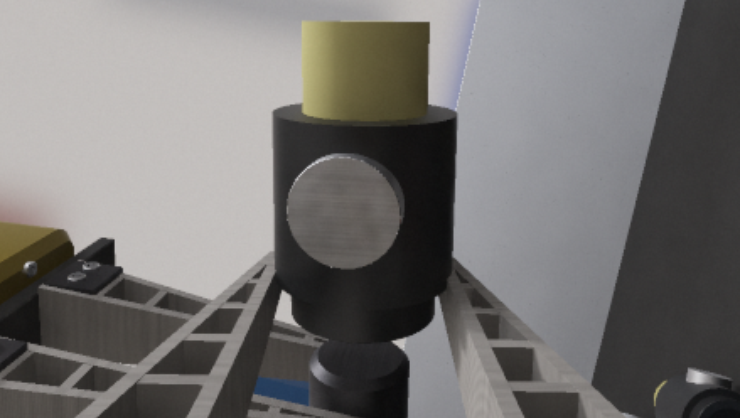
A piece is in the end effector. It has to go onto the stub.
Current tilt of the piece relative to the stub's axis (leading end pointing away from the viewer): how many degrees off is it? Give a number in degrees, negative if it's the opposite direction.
-3
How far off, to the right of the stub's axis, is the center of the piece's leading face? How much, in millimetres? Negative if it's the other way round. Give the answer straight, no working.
0.5
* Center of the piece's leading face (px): [363, 309]
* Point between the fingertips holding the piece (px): [360, 267]
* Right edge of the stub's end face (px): [402, 356]
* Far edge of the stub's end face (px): [360, 333]
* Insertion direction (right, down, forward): [-0.02, 0.97, 0.23]
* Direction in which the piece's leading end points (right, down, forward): [-0.01, 0.98, 0.18]
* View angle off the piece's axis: 65 deg
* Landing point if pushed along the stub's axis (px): [361, 360]
